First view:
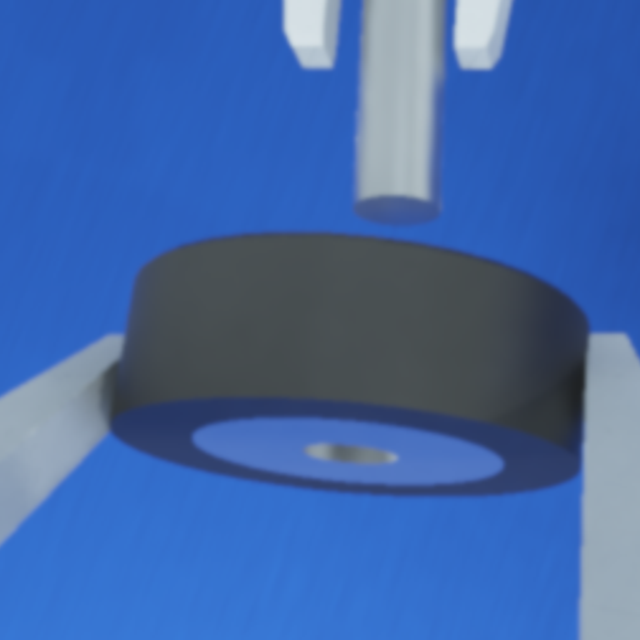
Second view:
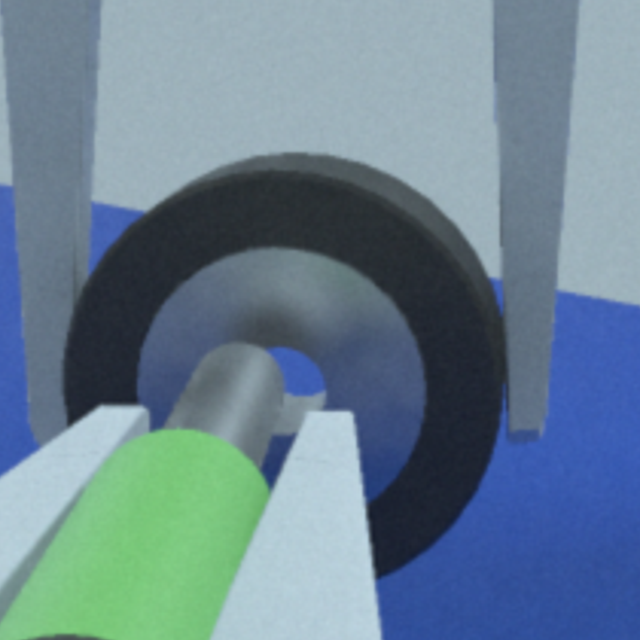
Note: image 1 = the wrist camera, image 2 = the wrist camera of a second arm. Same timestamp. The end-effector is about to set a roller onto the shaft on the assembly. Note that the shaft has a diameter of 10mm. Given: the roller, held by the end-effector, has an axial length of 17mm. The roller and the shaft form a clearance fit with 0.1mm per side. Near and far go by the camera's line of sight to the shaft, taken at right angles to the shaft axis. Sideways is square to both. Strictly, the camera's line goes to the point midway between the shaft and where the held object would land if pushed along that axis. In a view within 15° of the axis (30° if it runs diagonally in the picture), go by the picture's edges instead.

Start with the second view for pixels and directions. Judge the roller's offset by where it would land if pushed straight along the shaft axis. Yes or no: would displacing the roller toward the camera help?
Yes

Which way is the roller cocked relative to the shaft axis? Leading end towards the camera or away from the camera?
away

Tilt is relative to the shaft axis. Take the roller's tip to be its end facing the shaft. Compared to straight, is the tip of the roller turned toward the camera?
No

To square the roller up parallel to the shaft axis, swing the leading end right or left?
right

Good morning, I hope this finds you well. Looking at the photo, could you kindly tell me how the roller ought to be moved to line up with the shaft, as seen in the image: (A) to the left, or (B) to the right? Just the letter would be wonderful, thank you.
A
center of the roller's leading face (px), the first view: (366, 307)
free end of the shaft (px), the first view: (397, 210)
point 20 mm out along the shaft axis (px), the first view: (390, 381)
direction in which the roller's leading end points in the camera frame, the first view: [0.06, -0.94, 0.33]
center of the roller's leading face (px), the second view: (281, 391)
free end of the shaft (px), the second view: (239, 387)
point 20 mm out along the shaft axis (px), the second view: (257, 345)
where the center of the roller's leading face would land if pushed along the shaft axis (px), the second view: (272, 415)
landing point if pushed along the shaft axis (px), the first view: (370, 221)

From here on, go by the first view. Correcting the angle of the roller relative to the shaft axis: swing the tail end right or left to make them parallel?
right

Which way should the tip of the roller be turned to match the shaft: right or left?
Left
